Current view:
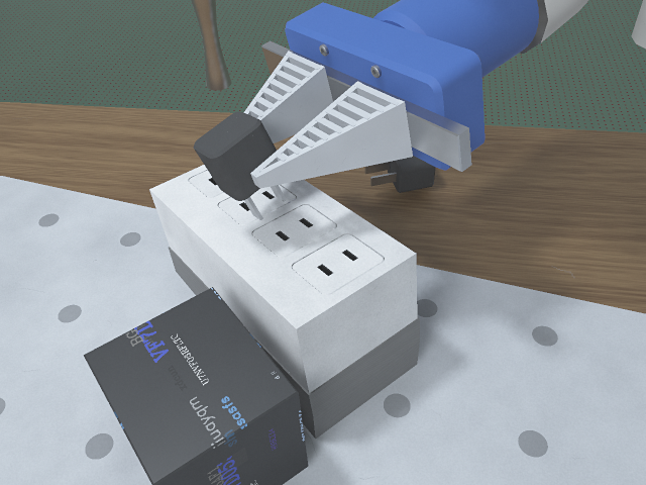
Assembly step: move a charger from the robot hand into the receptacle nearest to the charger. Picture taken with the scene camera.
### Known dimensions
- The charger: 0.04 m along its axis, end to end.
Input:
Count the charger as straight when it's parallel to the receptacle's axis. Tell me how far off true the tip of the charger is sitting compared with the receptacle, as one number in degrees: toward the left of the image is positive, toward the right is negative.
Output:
-16°
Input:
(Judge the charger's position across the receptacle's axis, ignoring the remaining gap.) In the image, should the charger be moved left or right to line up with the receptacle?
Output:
Right
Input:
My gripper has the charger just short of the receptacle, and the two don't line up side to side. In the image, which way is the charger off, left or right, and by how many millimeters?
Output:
Left, 8 mm
